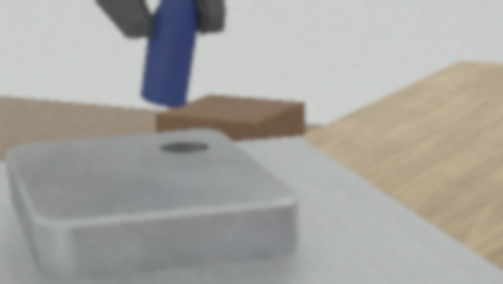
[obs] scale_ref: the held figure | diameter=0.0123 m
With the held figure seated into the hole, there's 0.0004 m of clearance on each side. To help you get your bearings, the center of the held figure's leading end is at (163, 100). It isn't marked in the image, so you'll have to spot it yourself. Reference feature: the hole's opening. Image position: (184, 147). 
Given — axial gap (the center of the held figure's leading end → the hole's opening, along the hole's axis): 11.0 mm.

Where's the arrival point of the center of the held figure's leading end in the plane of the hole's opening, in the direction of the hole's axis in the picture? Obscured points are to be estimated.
(165, 145)
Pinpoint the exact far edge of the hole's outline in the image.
(183, 141)
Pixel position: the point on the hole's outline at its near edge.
(184, 153)
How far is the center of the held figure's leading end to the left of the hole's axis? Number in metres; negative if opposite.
+0.005
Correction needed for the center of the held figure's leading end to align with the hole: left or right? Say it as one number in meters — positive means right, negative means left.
+0.005
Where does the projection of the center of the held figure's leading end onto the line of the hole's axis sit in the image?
(182, 102)
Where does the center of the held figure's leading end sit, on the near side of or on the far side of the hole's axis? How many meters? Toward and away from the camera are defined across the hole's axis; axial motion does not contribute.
Hard to tell from this view: somewhere between 0.006 m to the near side and 0.006 m to the far side. I'd look again from closer, or from another side.
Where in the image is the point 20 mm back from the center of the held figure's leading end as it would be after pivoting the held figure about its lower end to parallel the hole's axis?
(159, 13)
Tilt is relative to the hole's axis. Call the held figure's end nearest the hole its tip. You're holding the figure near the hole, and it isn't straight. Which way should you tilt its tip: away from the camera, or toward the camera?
toward
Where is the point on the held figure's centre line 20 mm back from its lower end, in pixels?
(175, 16)
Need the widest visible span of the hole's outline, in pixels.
50 px
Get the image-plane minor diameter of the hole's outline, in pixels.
12 px
